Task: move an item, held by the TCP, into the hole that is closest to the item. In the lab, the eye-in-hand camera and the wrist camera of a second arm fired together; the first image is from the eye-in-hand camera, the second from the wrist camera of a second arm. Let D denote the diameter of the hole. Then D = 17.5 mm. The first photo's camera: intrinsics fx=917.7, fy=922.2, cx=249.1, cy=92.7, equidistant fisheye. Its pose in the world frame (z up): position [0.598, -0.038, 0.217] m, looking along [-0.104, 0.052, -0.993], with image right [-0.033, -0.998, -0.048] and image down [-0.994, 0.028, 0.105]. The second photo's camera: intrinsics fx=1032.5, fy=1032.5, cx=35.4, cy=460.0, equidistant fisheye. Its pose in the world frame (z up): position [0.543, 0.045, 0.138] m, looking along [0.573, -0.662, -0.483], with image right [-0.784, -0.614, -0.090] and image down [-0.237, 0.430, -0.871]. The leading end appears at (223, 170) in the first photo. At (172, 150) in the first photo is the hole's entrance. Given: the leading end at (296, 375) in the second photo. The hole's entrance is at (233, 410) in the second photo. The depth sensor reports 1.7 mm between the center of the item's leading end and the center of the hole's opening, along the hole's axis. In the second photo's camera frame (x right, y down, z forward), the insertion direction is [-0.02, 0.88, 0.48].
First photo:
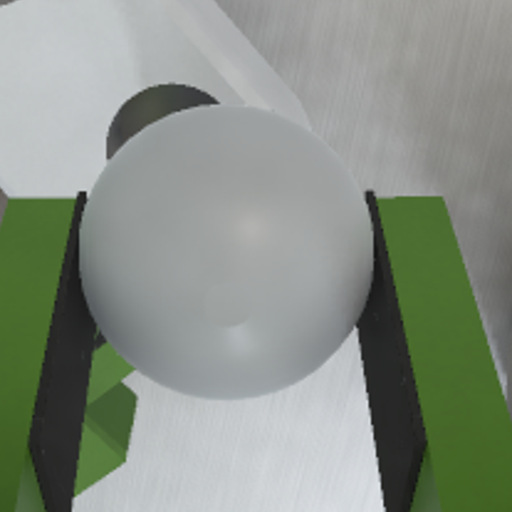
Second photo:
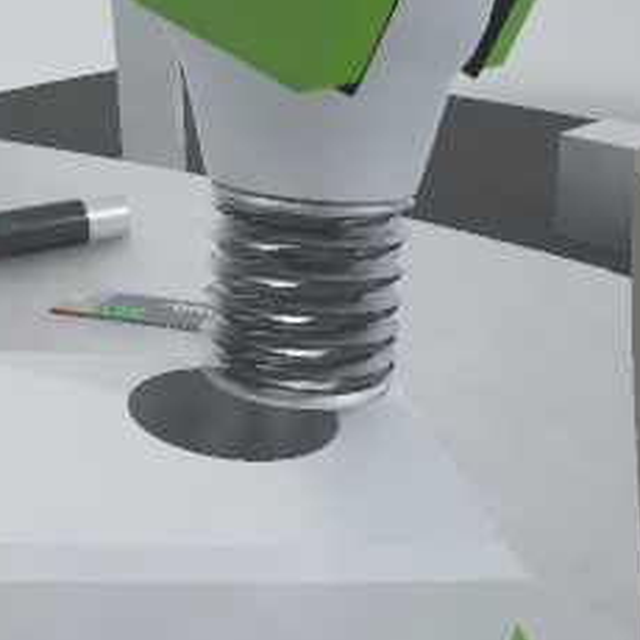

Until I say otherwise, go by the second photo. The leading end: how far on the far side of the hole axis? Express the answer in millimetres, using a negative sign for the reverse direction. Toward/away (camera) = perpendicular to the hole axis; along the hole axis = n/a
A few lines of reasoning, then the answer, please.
The second photo: leading end at (296, 375), hole at (233, 410)
The first photo: leading end at (223, 170), hole at (172, 150)
Let g be the gap along the axis, d the offset away from the second photo's camera, and s the offset to the right in the second photo
s ≈ 4.8 mm
In the second photo it looks 3.6 mm out along the axis: 0.91 g + 0.42 d - 0.01 s = 3.6
In the first photo it looks 6.9 mm across the axis (right is positive): 0.79 d + 0.61 s = 6.9
Solving: g = 1.7 mm, d = 5.0 mm
Answer: 5.0
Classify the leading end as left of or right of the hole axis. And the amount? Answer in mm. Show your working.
Leading end at (296, 375), hole at (233, 410)
Gap along the axis ≈ 1.7 mm
Pushed straight in, it lands at (293, 394)
Its miss has a component of 57.4 px right
Scale that way ≈ 11.85 px/mm
Offset = 57.4 / 11.85 = 4.8 mm
Answer: right, 4.8 mm
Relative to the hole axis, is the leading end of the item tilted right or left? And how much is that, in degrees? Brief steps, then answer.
Leading end at (296, 375)
20 mm back along its center line: (313, 142)
If it were straight, that would be at (325, 144)
The difference has a component of 11.2 px left
At about 12.6 px/mm, that's 11.2 / 12.6 = 0.9 mm
Its back end leans asin(0.9 / 20) = 3° that way, so its leading end points right
Answer: right, 3°
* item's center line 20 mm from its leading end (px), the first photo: (224, 210)
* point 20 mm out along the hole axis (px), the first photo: (163, 195)
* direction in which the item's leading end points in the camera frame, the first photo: [-0.04, -0.14, 0.99]
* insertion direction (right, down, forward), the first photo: [-0.03, -0.19, 0.98]
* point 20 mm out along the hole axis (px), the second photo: (259, 170)
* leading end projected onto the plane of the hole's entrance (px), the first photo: (223, 166)
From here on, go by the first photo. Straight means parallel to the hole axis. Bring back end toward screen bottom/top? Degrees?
Toward screen bottom, 3°
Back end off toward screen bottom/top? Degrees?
Toward screen top, 3°
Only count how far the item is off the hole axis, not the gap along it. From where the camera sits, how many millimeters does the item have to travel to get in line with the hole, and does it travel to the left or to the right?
6.6 mm, to the left
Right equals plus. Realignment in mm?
-6.6 mm
